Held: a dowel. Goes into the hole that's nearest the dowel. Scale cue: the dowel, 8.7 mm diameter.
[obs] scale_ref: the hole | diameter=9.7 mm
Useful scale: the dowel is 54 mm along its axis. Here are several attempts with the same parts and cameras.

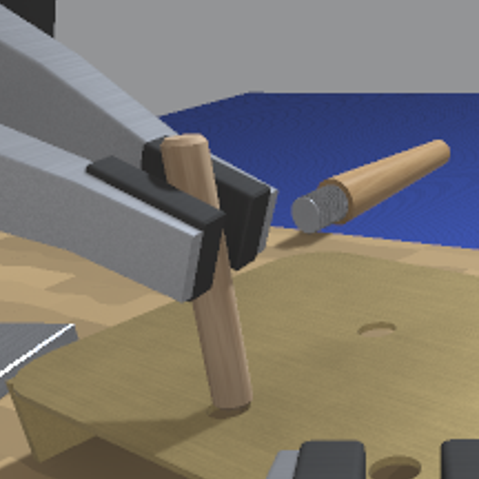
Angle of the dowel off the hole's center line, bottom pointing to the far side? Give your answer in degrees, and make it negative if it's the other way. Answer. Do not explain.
-3
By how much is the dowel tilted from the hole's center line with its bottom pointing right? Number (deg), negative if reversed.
-2
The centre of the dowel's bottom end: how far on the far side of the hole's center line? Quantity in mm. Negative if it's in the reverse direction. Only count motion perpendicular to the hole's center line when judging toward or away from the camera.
0.5
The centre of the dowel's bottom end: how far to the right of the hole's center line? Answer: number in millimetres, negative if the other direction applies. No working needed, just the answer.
1.3
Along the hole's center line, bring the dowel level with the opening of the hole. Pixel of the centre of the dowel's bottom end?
[234, 405]

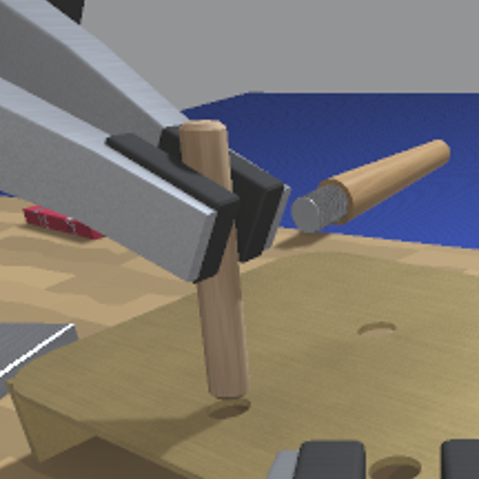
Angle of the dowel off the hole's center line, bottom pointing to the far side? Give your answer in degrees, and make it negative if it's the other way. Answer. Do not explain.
-3
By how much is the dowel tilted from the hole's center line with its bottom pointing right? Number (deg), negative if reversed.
-6
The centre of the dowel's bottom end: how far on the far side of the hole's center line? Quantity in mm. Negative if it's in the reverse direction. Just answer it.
1.1
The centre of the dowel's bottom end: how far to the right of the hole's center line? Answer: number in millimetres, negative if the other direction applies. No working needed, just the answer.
1.0
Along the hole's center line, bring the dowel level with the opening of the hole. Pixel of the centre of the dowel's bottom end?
[232, 404]

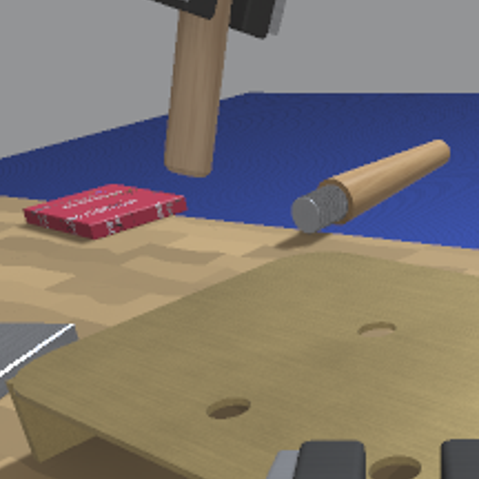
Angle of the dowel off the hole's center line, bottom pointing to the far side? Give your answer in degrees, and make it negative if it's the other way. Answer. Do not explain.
-5
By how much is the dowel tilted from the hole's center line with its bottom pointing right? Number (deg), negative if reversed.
-19
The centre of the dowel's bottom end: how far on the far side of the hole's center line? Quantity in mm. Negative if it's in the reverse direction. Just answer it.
2.9
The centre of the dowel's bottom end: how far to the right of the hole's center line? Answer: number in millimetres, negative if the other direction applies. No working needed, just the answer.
2.2
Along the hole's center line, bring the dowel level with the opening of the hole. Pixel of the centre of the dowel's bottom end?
[237, 400]

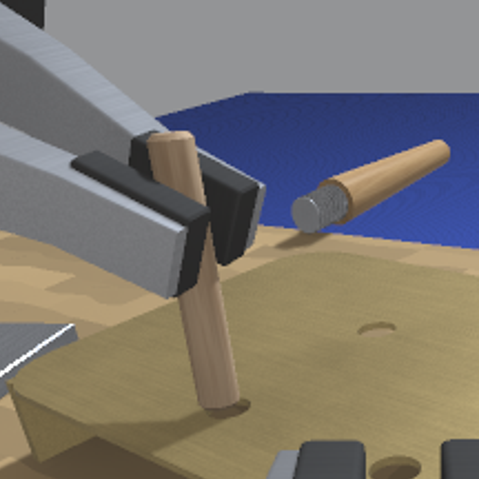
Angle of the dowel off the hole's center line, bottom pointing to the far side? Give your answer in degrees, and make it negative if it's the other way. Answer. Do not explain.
-6
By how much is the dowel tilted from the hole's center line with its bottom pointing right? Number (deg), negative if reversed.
-2
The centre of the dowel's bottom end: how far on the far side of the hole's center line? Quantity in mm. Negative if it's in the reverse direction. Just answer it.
-0.9
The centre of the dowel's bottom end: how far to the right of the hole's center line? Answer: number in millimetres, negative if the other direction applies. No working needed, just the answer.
-1.5
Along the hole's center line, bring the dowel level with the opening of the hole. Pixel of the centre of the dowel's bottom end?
[221, 411]

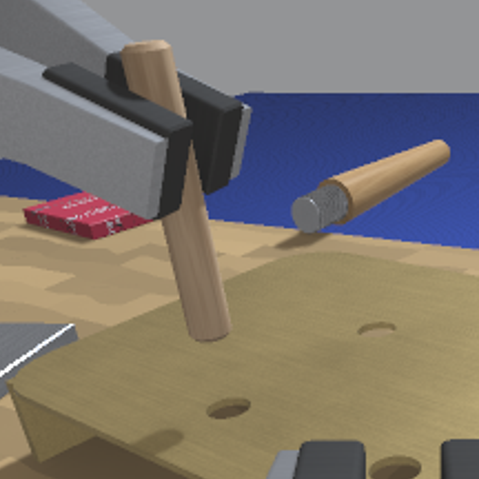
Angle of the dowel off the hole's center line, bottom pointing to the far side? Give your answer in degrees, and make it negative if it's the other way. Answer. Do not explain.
0
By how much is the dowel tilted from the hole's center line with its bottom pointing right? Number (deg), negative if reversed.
0
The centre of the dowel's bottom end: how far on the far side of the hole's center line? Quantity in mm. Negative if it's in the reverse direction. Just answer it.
0.0
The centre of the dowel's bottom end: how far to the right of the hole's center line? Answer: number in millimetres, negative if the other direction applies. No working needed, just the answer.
0.0
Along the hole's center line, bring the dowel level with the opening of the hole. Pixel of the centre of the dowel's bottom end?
[228, 408]

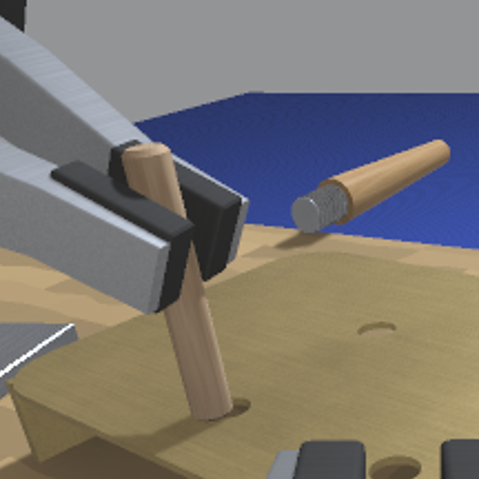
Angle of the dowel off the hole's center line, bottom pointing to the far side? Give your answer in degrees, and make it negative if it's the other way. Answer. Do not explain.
-1
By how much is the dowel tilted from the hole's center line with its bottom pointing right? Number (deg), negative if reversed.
1
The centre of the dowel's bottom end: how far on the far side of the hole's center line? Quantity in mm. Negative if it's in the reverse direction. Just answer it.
-2.0
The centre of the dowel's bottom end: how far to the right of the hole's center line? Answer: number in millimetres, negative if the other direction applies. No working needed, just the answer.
-3.3
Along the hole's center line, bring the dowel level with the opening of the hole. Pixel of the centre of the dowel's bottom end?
[213, 415]

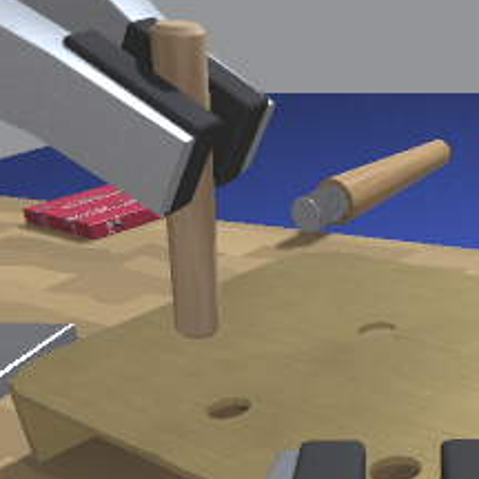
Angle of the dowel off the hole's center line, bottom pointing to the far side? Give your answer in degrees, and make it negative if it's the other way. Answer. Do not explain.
7
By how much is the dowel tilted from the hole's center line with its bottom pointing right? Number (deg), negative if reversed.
-8
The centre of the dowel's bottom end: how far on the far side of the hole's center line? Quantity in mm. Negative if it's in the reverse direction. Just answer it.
-5.8
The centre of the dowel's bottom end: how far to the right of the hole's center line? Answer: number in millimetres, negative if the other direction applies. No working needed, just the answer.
-2.3
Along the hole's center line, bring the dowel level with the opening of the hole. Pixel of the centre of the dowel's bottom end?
[220, 422]
